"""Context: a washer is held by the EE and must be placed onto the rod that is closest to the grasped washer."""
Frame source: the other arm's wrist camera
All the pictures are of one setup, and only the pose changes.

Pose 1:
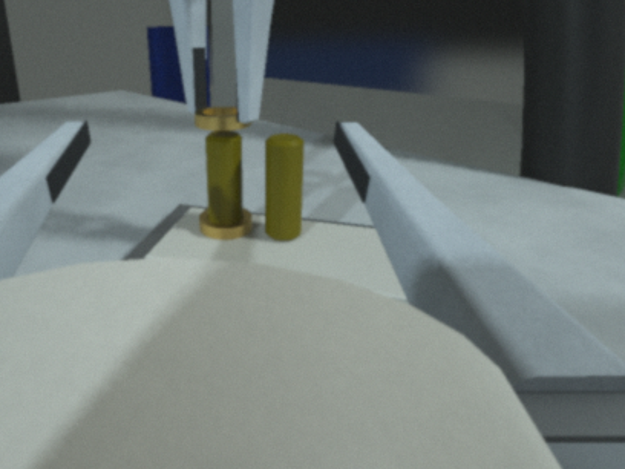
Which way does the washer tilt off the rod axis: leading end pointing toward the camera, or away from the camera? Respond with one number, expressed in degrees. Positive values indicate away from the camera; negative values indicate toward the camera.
0.0
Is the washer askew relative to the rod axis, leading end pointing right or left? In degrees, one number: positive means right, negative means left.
0.0
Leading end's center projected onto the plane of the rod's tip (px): (223, 133)

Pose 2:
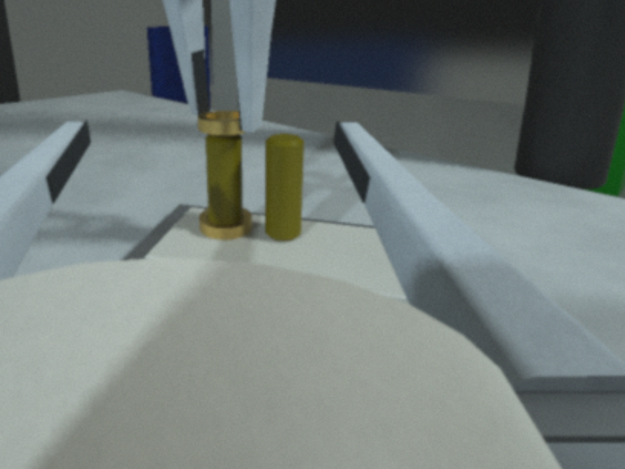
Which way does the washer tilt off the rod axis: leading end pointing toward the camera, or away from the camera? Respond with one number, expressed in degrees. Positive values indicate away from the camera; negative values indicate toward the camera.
0.0
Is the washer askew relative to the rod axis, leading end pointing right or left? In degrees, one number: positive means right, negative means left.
0.0
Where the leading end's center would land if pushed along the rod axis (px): (226, 133)

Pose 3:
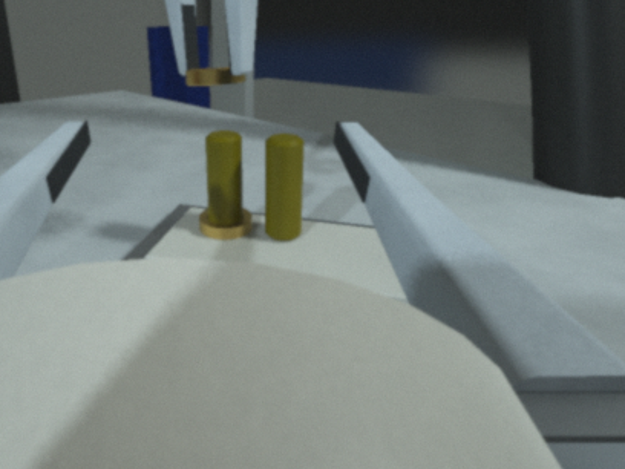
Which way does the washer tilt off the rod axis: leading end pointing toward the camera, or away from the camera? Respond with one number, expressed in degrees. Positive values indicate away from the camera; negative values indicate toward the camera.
-3.0
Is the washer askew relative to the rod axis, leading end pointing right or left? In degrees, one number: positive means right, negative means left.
2.3
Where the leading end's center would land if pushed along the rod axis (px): (217, 135)
